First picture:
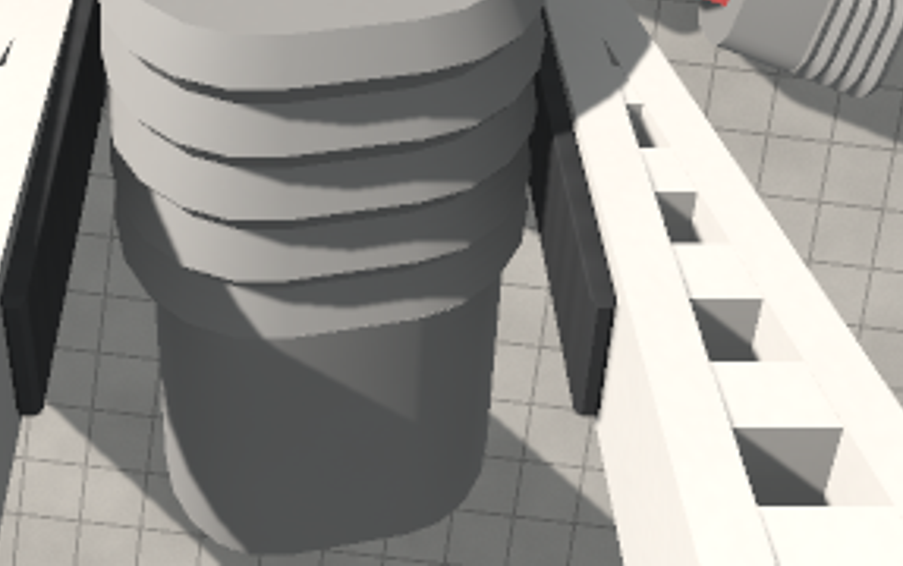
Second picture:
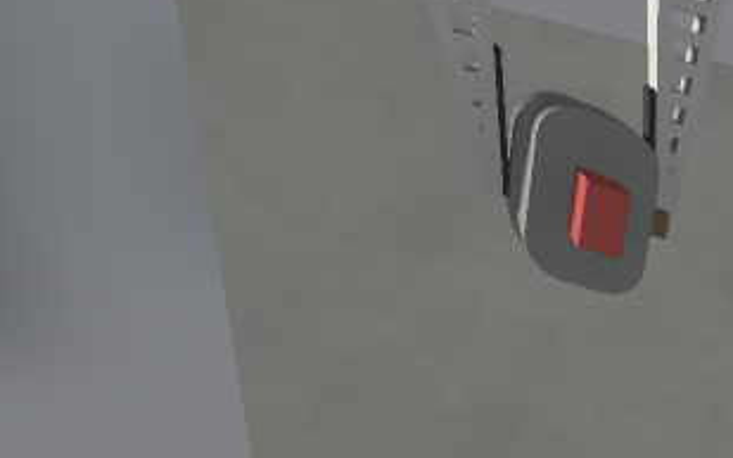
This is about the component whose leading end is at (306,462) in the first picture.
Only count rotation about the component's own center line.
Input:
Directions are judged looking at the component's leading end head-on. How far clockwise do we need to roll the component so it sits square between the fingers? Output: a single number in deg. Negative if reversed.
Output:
-9
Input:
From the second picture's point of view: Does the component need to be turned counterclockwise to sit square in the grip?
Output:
Yes
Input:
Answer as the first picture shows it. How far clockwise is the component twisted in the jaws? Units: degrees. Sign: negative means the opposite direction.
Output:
-9
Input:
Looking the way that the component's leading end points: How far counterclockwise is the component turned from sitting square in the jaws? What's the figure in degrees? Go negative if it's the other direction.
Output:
+9
